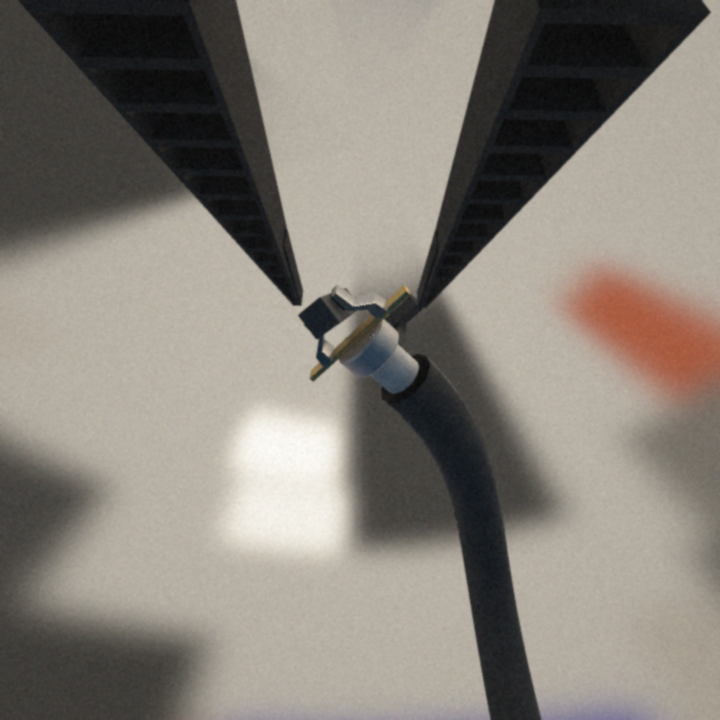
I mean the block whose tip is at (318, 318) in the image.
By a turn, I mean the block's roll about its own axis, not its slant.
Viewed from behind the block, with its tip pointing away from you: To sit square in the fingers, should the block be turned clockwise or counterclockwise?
Clockwise
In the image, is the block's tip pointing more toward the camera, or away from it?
Toward
